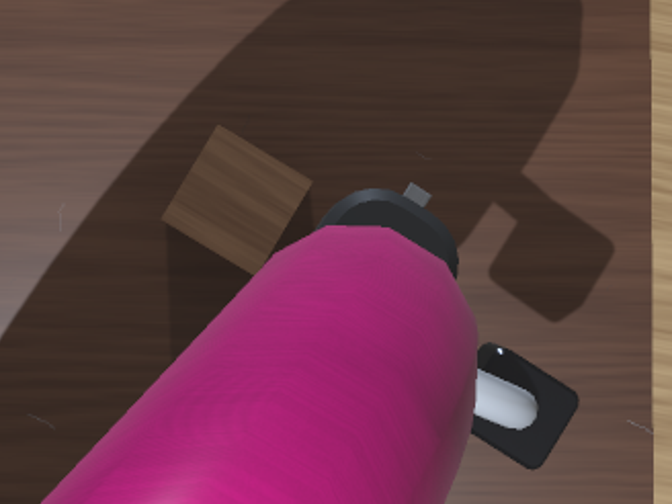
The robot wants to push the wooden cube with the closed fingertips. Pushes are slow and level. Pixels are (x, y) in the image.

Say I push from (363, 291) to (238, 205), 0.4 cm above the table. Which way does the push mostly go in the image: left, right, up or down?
left

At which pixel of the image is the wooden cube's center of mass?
(237, 202)

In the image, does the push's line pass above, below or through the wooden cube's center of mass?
Through it

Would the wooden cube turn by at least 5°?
No
